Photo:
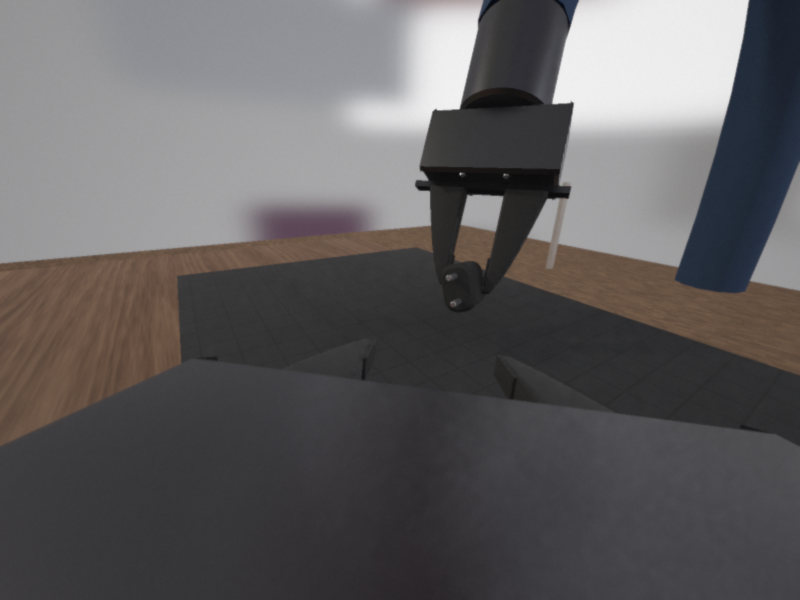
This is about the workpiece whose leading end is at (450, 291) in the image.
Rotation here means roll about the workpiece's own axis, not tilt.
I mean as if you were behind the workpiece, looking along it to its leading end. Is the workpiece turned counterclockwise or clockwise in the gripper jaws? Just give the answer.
clockwise
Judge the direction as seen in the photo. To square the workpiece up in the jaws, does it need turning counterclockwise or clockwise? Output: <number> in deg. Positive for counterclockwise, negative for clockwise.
-18
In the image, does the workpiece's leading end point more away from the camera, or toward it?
toward
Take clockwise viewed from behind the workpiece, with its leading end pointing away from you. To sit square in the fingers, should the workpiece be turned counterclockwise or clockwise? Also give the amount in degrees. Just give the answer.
18° counterclockwise
